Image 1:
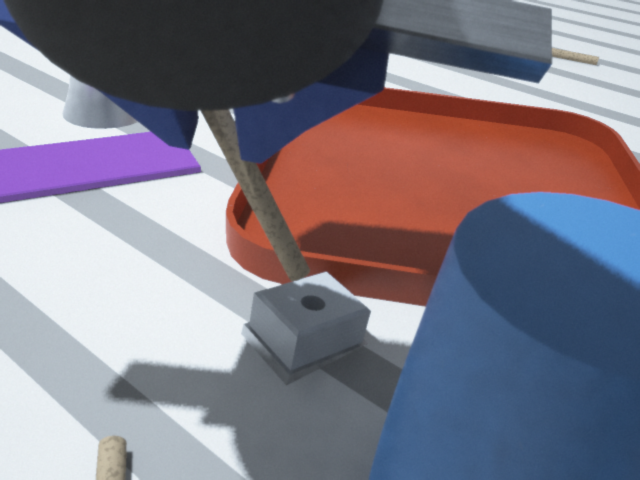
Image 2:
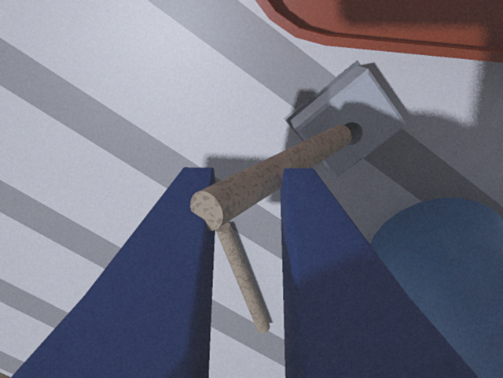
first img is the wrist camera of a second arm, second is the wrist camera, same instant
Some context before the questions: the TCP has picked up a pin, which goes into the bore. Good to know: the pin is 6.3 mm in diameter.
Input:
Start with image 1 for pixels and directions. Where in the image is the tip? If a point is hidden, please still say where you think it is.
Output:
(299, 274)

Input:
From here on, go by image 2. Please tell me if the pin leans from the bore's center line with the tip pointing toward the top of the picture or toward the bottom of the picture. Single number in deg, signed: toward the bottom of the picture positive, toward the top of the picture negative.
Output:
1

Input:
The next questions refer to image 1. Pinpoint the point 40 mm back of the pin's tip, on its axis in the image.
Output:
(233, 146)

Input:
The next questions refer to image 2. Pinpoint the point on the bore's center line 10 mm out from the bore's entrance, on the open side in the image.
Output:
(360, 143)

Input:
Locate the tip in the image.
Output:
(340, 136)

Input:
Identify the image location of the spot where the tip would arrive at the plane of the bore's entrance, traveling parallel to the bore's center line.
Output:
(334, 129)

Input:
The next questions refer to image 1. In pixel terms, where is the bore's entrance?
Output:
(313, 302)

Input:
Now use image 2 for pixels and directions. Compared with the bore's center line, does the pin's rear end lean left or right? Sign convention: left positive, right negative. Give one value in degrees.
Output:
33

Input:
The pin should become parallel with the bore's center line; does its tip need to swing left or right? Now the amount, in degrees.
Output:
Left, 33°

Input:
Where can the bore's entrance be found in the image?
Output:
(351, 133)

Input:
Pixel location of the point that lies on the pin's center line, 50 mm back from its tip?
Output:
(236, 194)

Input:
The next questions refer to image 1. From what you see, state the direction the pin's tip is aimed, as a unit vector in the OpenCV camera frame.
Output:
[0.39, 0.81, 0.43]

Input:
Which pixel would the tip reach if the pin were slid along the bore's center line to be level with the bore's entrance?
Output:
(295, 296)

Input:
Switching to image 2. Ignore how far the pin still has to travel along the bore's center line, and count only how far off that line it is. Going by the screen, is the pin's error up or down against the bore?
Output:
The error is up on the screen.

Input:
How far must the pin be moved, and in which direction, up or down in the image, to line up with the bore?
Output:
1 mm down

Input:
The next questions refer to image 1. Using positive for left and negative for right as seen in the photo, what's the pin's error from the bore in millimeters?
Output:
+5 mm

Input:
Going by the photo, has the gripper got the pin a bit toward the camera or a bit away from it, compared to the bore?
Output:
A bit away from the camera, 1 mm.

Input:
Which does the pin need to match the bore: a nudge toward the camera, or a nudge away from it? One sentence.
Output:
It needs a nudge toward the camera.
